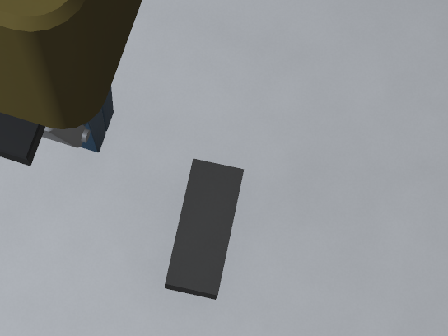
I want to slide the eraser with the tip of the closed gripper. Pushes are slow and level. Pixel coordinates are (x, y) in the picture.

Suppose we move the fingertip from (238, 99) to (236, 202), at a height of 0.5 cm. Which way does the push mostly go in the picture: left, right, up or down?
down

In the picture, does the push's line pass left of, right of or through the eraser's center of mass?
Right of it

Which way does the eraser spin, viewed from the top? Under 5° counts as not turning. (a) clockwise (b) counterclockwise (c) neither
a
